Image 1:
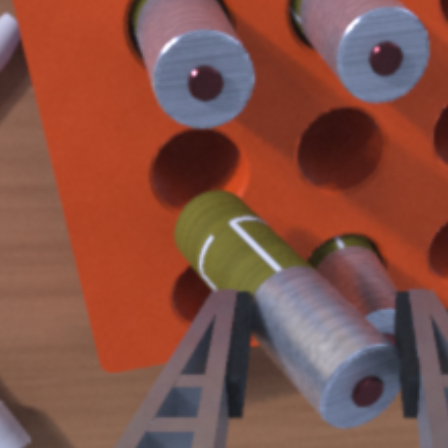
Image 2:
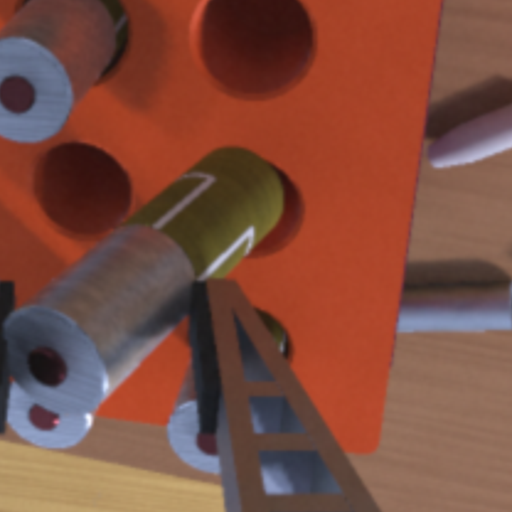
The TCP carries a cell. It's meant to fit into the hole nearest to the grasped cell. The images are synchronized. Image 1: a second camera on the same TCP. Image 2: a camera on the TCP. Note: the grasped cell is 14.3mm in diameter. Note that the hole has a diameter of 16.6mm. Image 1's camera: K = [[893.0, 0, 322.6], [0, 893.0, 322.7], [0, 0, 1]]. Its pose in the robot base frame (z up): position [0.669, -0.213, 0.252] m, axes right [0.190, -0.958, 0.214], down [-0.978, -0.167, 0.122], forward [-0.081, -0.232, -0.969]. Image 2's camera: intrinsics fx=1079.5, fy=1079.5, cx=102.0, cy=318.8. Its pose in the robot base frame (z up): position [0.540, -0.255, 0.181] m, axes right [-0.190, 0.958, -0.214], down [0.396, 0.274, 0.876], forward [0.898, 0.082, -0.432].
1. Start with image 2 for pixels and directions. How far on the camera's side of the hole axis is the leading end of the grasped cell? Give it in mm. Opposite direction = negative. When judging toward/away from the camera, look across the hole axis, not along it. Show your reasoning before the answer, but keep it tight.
Image 2: leading end at [238, 191], hole at [245, 207]
Image 1: leading end at [210, 226], hole at [200, 174]
Let g be the gap along the axis, d the offset away from image 2's camera, and s the offset to the right in image 2
s ≈ -1.7 mm
In image 2 it looks -1.9 mm out along the axis: 0.48 g + 0.87 d + 0.01 s = -1.9
In image 1 it looks 9.1 mm out along the axis: 0.46 g - 0.8 d - 0.38 s = 9.1
Solving: g = 7.5 mm, d = -6.3 mm
Answer: 6.3
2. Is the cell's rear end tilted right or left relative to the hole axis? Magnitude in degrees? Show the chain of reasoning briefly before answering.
Leading end at [238, 191]
50 mm back along its center line: [50, 363]
If it were straight, that would be at [164, 400]
The difference has a component of 120.9 px left
At about 9.06 px/mm, that's 120.9 / 9.06 = 13.3 mm
Its rear end leans asin(13.3 / 50) = 15° that way, so its leading end points right
Answer: left, 15 degrees
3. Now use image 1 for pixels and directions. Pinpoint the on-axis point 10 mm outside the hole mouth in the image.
[209, 200]
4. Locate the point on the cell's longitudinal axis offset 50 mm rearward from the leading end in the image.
[365, 388]
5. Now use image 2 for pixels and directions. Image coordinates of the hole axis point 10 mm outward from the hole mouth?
[234, 238]
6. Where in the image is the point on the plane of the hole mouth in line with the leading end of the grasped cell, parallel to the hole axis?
[246, 169]
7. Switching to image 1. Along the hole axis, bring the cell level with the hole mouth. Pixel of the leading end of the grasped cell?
[204, 206]
